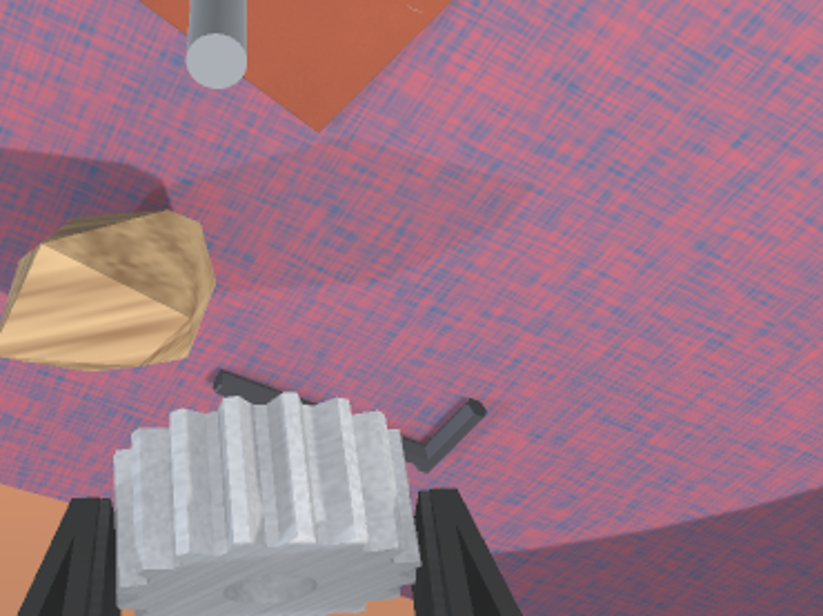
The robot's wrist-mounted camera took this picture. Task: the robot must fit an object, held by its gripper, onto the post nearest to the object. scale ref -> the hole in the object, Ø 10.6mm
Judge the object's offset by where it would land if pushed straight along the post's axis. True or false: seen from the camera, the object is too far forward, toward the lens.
False
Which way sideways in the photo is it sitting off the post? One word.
right
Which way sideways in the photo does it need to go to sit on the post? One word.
left
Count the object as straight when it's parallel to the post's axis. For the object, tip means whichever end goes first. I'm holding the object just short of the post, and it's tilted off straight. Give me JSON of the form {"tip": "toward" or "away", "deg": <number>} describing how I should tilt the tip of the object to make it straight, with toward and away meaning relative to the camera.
{"tip": "away", "deg": 16.5}
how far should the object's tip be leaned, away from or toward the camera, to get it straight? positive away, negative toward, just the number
+16.5°
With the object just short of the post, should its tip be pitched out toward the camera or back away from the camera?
Back away from the camera
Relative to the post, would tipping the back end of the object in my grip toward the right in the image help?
No
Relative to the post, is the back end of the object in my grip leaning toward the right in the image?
Yes
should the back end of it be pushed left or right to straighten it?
left
